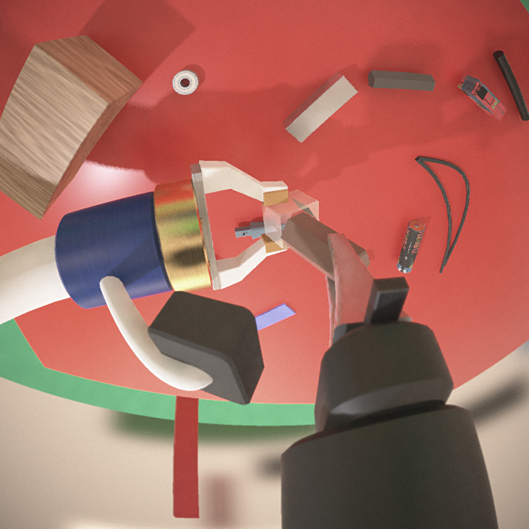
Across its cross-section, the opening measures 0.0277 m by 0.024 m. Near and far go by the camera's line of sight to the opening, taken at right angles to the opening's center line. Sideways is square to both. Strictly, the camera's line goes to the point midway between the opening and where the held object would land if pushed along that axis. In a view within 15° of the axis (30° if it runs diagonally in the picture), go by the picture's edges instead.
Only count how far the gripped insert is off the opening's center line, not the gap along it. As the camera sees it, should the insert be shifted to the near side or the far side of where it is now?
the far side
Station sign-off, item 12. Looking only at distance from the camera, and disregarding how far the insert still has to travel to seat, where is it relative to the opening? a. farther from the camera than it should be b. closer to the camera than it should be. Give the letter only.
b
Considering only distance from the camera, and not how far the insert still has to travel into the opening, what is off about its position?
It is too close to the camera
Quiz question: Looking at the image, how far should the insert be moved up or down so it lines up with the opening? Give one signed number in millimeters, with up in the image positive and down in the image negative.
+4.6 mm
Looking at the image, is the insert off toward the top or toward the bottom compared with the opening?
It's off toward the bottom of the image.
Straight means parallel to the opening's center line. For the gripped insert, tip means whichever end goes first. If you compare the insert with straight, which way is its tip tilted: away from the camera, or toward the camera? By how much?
Toward the camera, 4 degrees
